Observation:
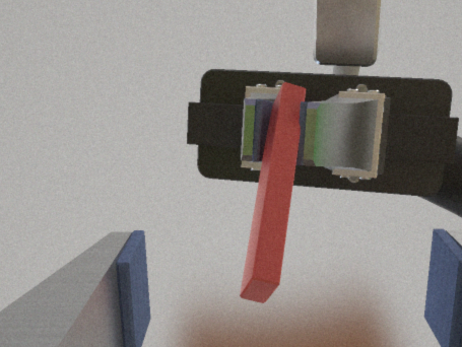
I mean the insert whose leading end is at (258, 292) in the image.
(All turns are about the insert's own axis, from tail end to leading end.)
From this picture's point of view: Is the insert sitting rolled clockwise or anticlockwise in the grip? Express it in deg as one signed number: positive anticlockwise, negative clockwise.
-23
